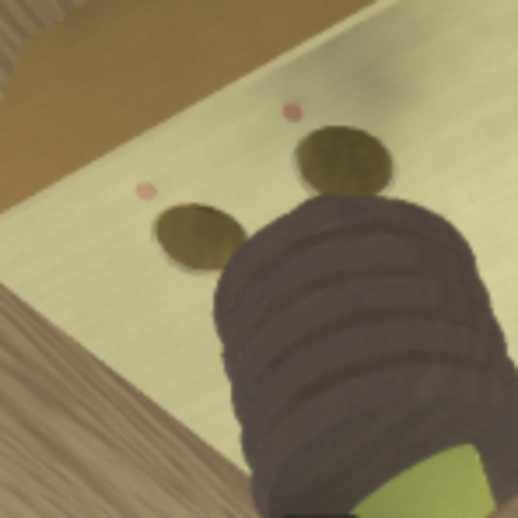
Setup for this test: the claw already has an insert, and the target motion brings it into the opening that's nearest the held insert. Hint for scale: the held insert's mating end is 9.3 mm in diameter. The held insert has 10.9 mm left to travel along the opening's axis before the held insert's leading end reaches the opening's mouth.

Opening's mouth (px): (345,168)
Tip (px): (328,230)
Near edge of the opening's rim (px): (349,130)
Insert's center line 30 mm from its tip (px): (398,465)
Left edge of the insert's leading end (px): (282,230)
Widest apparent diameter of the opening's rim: 96 px
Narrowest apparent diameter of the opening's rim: 73 px
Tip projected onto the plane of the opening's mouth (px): (337,156)
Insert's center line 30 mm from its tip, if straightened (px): (297,474)
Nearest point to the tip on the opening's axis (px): (336,241)
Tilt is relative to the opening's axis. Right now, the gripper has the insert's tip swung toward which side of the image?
Left
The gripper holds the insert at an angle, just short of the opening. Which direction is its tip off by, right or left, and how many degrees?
Left, 16 degrees
